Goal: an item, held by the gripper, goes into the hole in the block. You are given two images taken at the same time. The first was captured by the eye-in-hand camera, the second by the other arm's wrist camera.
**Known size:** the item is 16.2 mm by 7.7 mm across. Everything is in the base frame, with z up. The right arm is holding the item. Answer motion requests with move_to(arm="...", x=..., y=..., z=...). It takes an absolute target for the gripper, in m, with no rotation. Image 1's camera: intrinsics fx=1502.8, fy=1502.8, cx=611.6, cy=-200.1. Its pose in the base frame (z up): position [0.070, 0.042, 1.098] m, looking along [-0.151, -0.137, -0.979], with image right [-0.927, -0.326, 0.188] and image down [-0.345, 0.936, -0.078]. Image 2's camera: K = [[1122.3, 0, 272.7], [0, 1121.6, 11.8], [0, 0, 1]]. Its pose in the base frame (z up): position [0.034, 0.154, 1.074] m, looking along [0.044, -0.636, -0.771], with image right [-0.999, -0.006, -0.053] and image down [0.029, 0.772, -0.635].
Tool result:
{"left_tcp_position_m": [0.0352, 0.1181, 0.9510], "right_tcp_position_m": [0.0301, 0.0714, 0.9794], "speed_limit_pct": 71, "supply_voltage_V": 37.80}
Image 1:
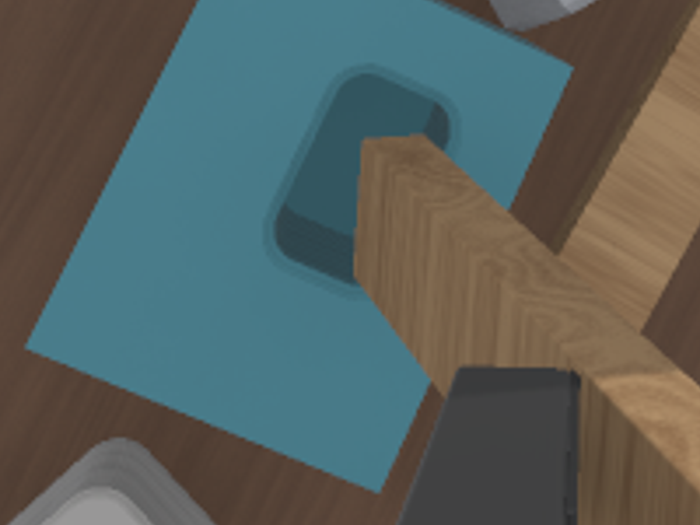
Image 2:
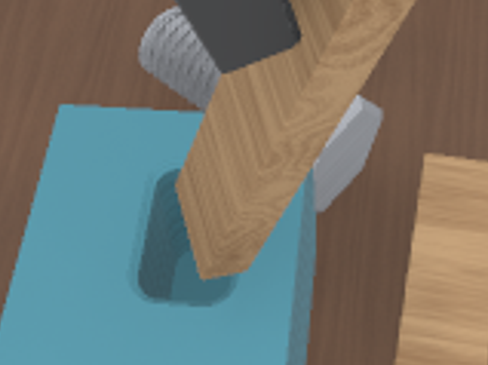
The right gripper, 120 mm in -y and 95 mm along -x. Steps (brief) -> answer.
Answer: Now at [0.0301, 0.0714, 0.9794]
Move by [-0.0950, -0.1200, 0.0000]
x: 0.0301 - 0.0950 = -0.0649
y: 0.0714 - 0.1200 = -0.0486
z: 0.9794 + 0.0000 = 0.9794
So: move_to(arm="right", x=-0.0649, y=-0.0486, z=0.9794)
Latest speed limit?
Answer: 71%
